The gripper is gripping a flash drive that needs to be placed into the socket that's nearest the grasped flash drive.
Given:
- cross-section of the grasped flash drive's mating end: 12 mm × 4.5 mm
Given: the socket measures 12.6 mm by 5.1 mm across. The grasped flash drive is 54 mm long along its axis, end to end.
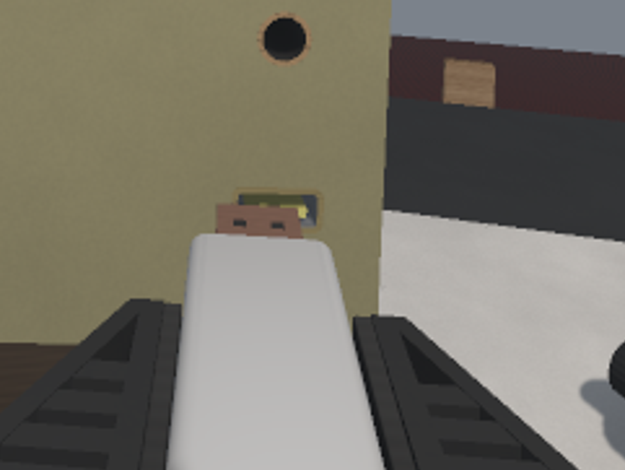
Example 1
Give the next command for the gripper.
Tilt the flash drive's rear end 5° right, pivoting on its leading end. Move the flash drive 3.4 mm right and 2.5 mm away from the camera. Then push it straight in.
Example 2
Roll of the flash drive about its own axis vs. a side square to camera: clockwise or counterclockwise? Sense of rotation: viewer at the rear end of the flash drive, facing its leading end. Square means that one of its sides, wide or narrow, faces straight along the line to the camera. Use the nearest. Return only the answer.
Clockwise
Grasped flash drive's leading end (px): (256, 219)
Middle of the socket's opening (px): (277, 210)
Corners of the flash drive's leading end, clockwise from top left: (217, 202), (297, 207), (296, 237), (215, 232)
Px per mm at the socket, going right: 6.3
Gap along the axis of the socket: 6.2 mm
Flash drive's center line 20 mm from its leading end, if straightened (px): (274, 299)
